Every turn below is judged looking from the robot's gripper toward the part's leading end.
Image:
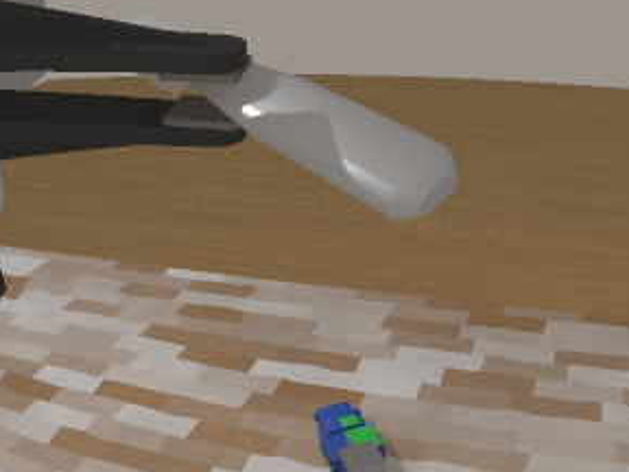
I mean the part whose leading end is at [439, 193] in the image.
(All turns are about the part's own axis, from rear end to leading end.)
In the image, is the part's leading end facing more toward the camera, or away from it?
Toward
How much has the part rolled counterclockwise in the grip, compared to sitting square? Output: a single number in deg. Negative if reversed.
-24.0
